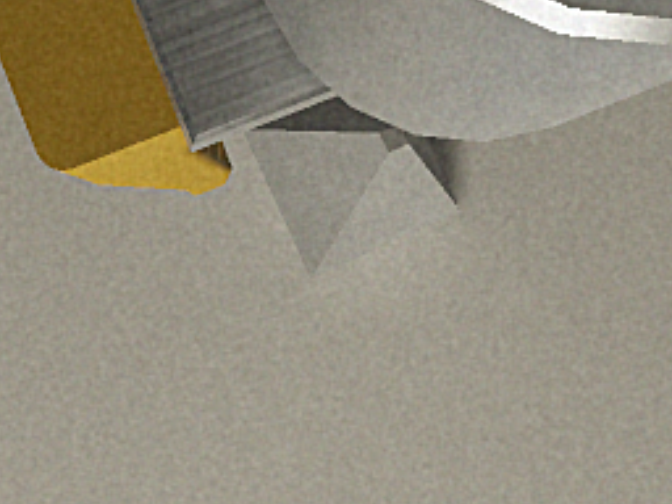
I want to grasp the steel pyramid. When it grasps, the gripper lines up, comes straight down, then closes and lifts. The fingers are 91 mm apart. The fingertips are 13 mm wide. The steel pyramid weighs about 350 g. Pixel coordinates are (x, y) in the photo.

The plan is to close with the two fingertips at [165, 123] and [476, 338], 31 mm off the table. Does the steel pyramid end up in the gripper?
No.
